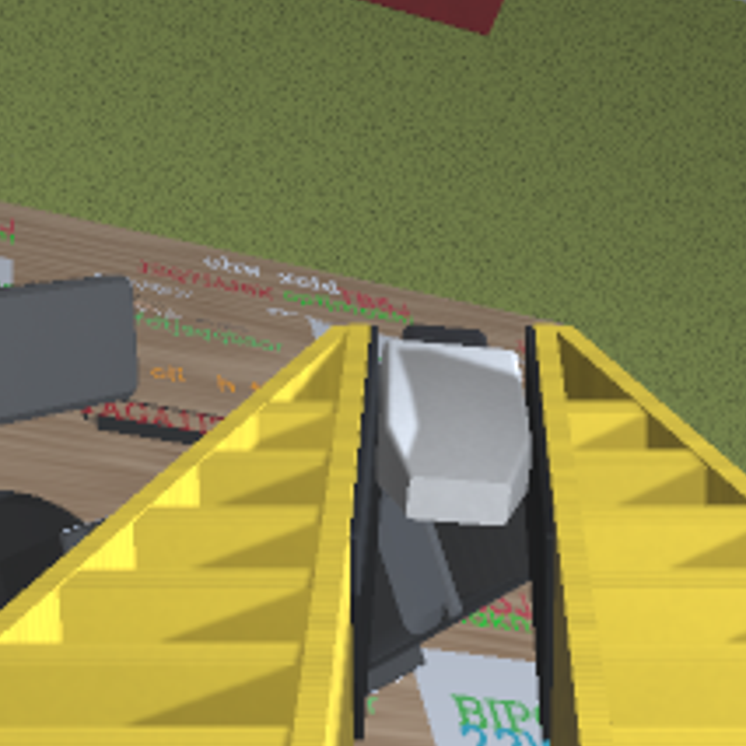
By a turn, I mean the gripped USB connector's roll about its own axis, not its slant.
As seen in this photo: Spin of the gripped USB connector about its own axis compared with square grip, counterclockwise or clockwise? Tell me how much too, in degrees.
clockwise, 6.4°
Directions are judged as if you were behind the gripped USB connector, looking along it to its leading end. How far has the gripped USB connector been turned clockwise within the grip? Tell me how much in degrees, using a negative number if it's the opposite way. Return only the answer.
6.4
